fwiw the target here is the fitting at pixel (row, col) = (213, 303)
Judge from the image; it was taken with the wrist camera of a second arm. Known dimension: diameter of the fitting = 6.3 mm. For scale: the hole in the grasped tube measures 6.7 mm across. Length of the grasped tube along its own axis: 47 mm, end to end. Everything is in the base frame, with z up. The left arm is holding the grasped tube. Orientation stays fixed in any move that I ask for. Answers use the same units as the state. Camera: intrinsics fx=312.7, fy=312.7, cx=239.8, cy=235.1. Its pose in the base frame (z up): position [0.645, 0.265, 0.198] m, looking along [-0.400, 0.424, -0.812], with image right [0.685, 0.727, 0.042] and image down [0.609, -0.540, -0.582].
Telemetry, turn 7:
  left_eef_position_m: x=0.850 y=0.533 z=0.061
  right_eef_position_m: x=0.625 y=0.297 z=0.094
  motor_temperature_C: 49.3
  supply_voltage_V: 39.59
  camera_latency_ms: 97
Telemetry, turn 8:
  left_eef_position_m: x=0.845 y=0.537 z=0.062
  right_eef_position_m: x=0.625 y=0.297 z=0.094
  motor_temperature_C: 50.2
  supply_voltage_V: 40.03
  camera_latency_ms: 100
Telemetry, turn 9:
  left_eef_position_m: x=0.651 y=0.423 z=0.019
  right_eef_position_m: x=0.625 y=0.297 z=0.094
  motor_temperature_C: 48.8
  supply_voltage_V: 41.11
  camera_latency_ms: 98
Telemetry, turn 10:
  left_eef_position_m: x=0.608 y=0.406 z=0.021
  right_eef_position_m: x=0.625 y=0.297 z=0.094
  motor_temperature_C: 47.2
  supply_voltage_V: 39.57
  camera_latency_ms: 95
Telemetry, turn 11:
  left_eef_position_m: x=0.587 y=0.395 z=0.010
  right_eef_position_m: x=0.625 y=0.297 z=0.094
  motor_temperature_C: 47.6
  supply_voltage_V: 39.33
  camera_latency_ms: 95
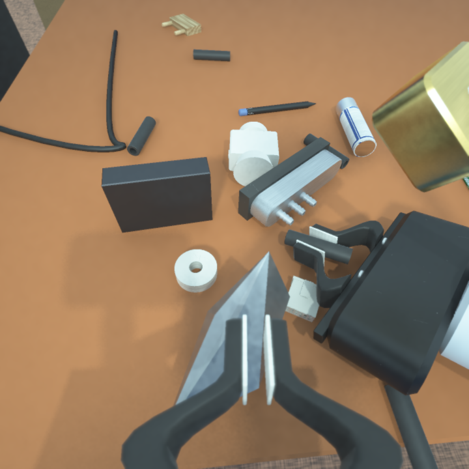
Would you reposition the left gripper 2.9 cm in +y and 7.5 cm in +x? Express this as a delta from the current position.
x=0.075 y=0.029 z=0.000
